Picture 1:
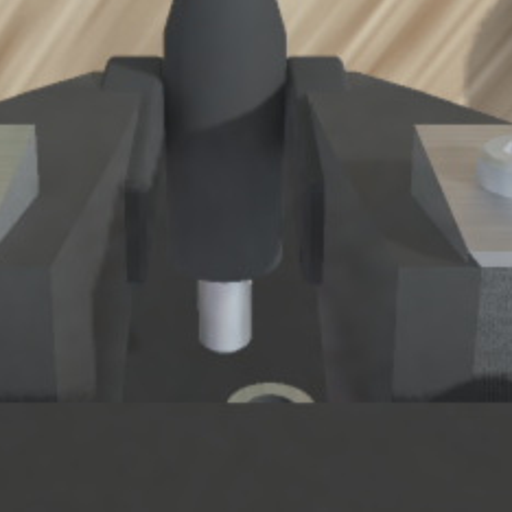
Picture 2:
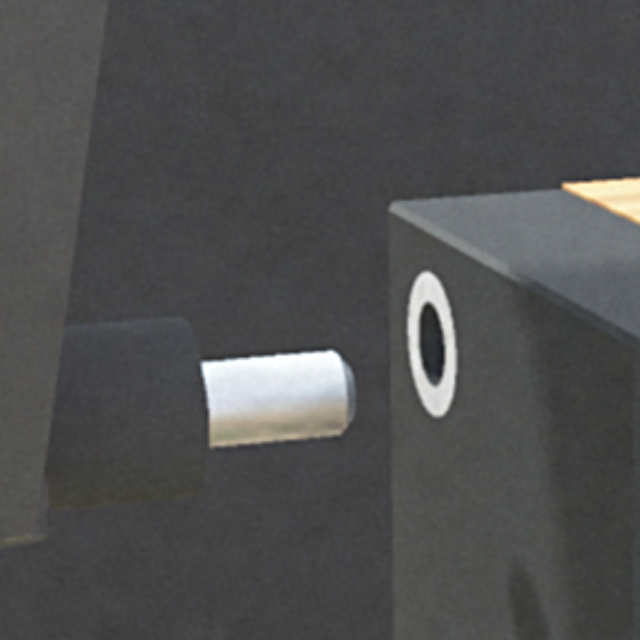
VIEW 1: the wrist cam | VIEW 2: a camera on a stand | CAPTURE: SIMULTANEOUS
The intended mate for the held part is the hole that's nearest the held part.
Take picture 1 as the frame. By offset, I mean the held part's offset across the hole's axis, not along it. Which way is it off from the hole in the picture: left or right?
Left
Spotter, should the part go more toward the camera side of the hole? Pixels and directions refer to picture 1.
Yes
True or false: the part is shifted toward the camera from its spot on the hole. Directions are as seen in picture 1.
False
